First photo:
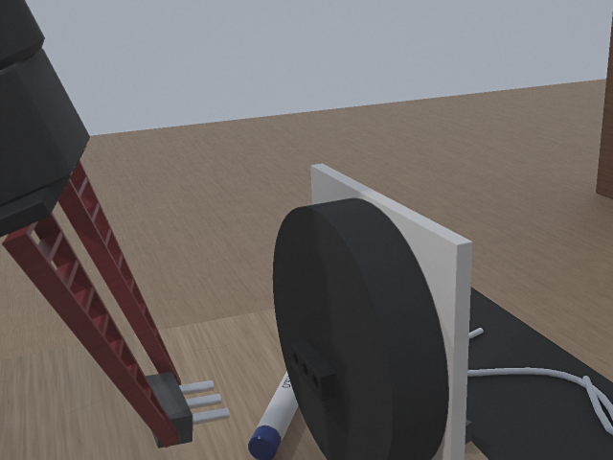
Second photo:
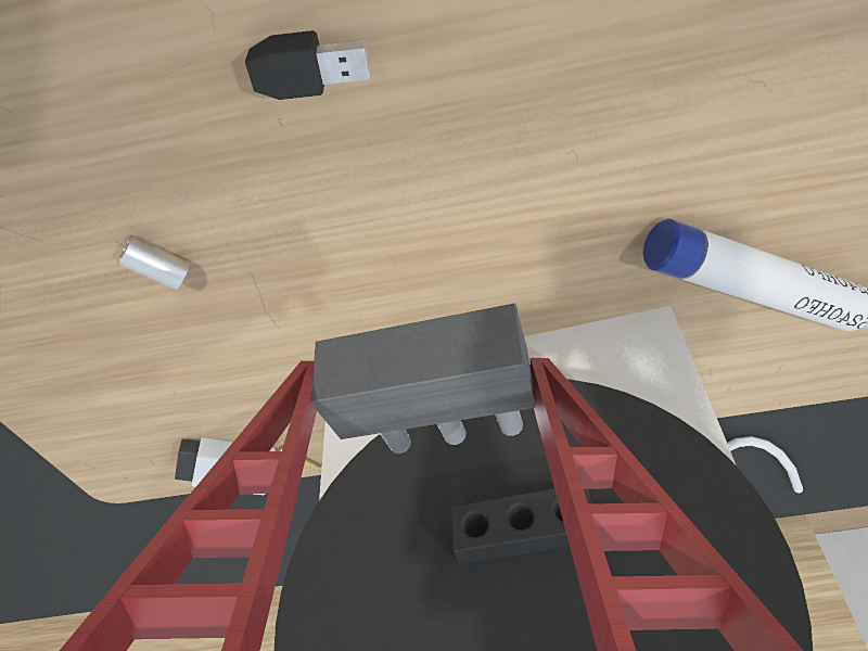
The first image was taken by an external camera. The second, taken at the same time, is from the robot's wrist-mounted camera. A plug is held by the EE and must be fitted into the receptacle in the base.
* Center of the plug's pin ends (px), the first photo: [219, 398]
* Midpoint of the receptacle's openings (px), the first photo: [304, 371]
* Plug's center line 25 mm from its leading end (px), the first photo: [164, 408]
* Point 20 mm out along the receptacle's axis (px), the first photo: [266, 381]
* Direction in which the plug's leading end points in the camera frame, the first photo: [0.92, -0.07, 0.39]
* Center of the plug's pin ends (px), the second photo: [455, 434]
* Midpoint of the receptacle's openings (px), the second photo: [520, 516]
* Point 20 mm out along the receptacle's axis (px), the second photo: [506, 479]
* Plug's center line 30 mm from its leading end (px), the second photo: [416, 358]
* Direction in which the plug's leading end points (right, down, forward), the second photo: [0.25, 0.57, 0.78]
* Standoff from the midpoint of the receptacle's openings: 44.6 mm
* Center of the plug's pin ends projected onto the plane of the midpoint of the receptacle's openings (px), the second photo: [496, 525]
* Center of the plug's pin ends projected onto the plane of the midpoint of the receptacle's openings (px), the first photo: [310, 375]

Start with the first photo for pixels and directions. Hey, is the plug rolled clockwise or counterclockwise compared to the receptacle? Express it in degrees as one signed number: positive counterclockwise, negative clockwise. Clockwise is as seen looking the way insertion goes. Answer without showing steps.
-2

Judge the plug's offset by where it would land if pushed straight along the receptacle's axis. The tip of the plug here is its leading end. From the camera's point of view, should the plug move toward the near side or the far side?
Toward the far side.

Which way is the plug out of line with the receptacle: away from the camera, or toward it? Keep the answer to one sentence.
It is out of line toward the camera.

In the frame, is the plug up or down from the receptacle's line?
It's down from the line in the frame.

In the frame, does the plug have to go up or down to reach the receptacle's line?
It has to go up in the frame.

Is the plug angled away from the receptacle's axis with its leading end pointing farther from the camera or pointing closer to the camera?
Farther

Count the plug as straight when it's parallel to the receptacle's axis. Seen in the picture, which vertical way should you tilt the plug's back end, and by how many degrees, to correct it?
Down, 5°

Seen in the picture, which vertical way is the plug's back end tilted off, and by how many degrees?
Up, 5°

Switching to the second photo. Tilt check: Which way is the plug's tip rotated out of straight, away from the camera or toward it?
The tip is rotated 6° away from the camera.

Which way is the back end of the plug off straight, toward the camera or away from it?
Toward the camera, by 6°.
